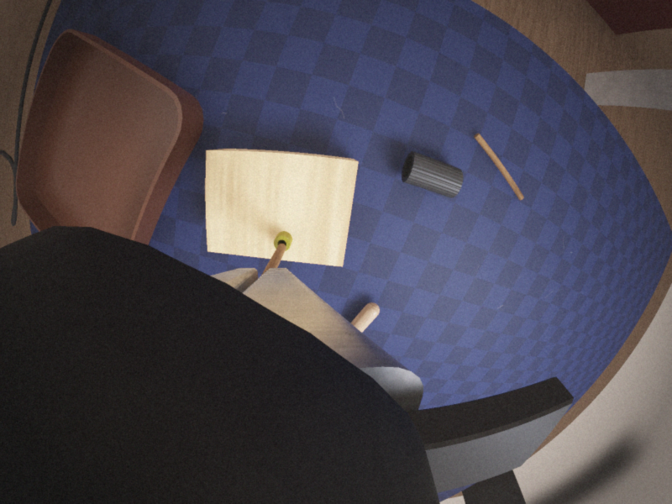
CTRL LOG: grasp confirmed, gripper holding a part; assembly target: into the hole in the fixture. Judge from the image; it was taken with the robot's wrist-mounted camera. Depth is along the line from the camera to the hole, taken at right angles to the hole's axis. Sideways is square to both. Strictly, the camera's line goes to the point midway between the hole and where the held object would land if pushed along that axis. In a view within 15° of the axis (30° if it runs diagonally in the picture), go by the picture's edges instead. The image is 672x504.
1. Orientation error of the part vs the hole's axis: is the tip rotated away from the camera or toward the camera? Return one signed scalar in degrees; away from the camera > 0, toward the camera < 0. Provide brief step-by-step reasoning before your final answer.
If it were straight, the part would be seen about 24° from end-on
It's seen about 23° from end-on
Its back end leans 24 - 23 = 1° toward the camera, so its tip points away from the camera
Answer: 1
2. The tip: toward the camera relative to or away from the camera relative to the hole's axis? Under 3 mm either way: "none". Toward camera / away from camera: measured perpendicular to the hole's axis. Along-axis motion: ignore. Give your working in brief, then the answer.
Tip at (281, 247), hole at (281, 243)
Gap along the axis ≈ 1.7 mm
Pushed straight in, it lands at (282, 246)
Its miss has a component of 1.9 px away from the camera
Scale that way ≈ 1.96 px/mm
Offset = 1.9 / 1.96 = 1.0 mm
Answer: none
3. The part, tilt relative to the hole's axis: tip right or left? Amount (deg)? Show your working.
Tip at (281, 247)
20 mm back along its center line: (272, 265)
If it were straight, that would be at (273, 266)
The difference has a component of 1.3 px left
At about 2.53 px/mm, that's 1.3 / 2.53 = 0.5 mm
Its back end leans asin(0.5 / 20) = 1° that way, so its tip points right
Answer: Right, 1°
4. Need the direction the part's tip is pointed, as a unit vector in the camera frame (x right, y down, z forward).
[0.00, -0.37, 0.93]
